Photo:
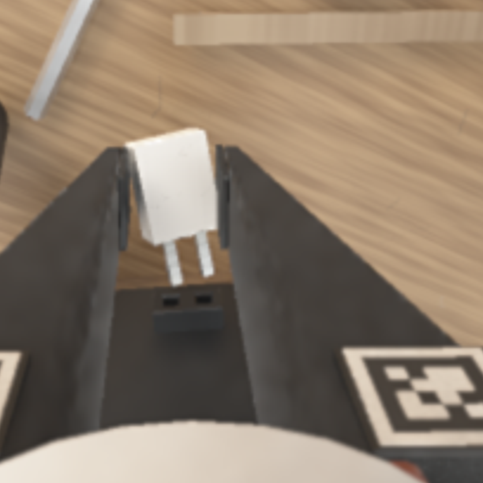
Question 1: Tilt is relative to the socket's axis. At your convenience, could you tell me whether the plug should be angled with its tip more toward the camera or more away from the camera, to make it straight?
Away
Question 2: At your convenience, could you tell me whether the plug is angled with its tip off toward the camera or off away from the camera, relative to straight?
Toward
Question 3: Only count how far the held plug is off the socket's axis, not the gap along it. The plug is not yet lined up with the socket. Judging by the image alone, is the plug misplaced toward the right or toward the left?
Toward the right
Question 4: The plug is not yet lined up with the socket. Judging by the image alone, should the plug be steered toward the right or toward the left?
Toward the left
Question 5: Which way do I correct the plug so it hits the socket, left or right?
left
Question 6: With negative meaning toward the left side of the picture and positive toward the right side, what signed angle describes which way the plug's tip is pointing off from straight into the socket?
+6°
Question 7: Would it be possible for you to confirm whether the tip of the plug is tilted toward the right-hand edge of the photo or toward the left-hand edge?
It is tilted toward the right-hand edge.
